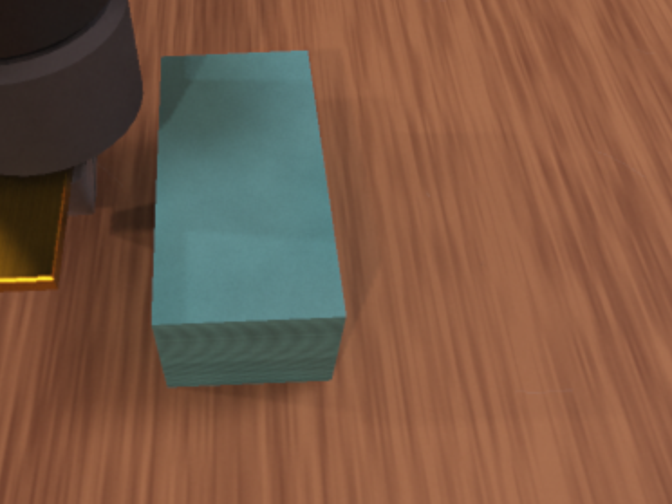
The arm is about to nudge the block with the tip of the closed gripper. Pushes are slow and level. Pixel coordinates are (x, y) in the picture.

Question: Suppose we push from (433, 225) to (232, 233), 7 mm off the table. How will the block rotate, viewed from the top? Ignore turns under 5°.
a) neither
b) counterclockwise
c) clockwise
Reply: a
